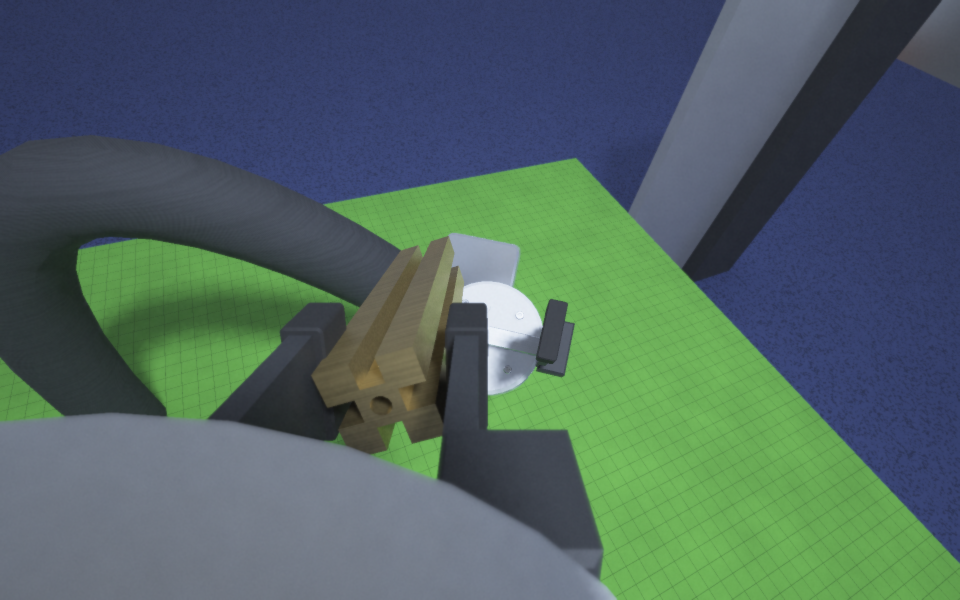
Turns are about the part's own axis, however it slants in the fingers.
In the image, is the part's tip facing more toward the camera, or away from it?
away
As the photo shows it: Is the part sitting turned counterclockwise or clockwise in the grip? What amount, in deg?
counterclockwise, 17.0 deg
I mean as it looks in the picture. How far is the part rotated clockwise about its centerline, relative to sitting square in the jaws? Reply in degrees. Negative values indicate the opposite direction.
-17.0
